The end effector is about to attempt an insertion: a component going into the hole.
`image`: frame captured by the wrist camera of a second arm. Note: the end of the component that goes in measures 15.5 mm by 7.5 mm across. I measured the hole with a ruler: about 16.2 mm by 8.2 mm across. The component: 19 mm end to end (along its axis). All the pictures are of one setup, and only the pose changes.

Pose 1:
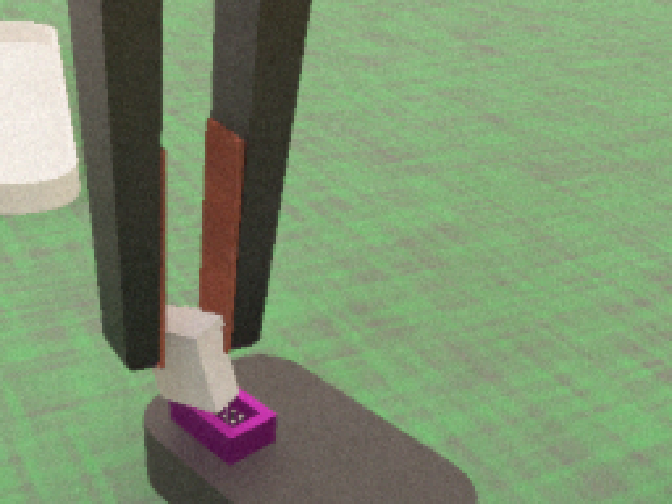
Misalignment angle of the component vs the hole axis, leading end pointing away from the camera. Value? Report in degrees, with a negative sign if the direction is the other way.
-1

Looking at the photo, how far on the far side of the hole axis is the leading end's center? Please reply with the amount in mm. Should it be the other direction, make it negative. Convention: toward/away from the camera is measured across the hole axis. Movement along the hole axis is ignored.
-3

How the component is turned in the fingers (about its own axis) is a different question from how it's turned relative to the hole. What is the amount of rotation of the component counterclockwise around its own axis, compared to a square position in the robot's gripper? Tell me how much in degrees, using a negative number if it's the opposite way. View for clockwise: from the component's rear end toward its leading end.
24

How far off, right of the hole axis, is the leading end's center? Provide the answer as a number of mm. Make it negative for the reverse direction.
-5

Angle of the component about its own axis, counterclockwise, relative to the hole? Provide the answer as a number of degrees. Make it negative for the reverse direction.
12

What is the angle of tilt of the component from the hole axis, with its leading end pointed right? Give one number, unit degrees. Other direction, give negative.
15

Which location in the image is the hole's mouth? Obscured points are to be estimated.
(222, 402)

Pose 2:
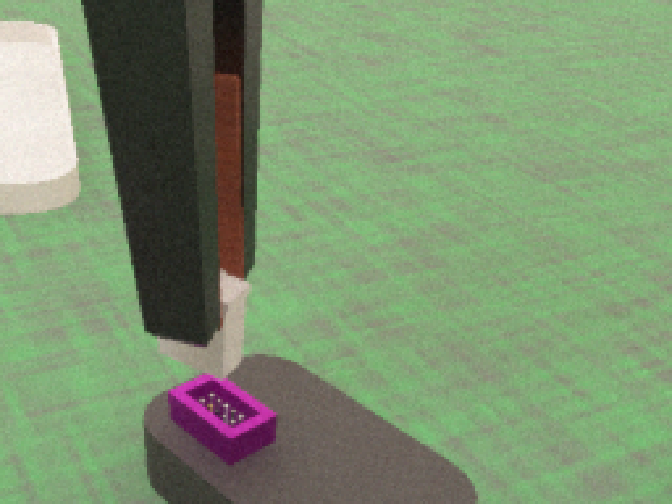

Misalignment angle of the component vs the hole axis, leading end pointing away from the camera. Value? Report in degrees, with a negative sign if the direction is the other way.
5

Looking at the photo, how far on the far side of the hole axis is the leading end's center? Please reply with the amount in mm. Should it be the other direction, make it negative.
-1

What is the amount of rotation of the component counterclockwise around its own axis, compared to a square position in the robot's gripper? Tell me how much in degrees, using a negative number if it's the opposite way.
-12

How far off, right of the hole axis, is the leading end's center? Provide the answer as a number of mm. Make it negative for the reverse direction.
-5

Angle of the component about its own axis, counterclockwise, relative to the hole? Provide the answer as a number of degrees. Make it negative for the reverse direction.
18

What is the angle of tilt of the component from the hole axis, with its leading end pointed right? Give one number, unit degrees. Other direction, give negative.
-1

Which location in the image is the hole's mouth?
(222, 402)

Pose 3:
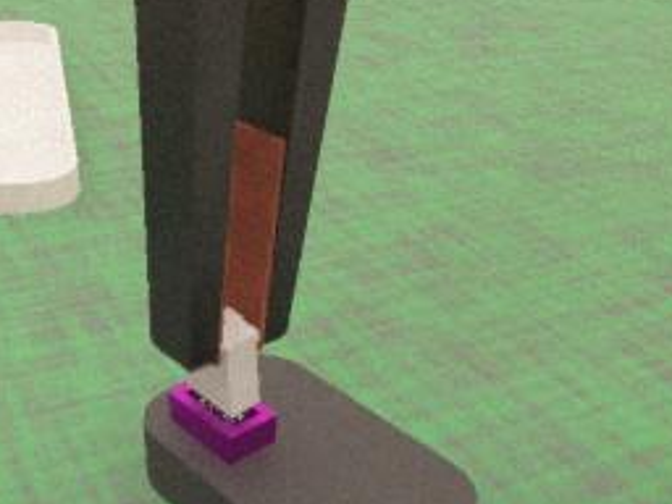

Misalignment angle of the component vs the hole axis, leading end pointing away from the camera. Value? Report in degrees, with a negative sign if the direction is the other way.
6

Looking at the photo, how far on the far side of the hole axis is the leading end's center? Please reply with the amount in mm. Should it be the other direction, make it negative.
0

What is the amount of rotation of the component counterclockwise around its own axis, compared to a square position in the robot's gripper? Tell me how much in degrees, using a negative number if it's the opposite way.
0

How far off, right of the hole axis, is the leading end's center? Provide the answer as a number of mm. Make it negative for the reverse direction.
0

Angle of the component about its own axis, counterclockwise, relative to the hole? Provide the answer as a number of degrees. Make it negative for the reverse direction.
0

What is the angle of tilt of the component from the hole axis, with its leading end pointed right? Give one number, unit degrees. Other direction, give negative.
6

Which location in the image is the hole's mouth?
(222, 402)

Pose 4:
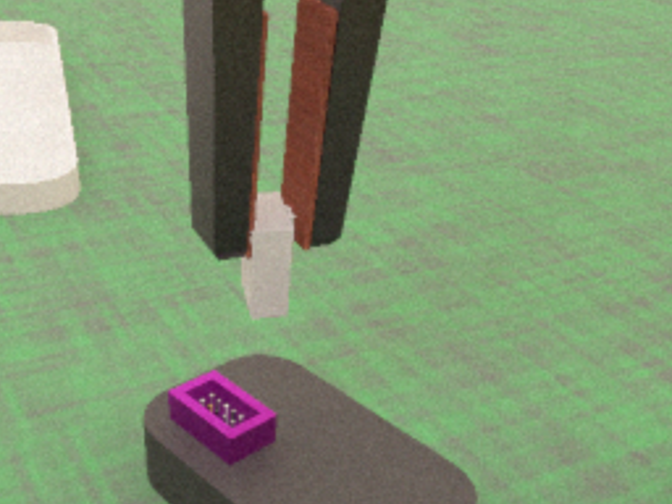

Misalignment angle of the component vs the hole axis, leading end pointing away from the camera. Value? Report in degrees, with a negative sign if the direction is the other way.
0

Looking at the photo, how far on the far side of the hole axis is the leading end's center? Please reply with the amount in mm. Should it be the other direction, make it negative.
10

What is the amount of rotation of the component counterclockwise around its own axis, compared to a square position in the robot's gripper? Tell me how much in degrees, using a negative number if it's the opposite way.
-15

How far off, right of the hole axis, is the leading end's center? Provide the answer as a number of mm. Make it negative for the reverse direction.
8

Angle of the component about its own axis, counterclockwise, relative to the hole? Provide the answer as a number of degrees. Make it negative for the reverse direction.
-34

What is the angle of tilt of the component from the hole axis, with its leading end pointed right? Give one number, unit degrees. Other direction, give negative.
2

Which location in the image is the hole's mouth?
(222, 402)
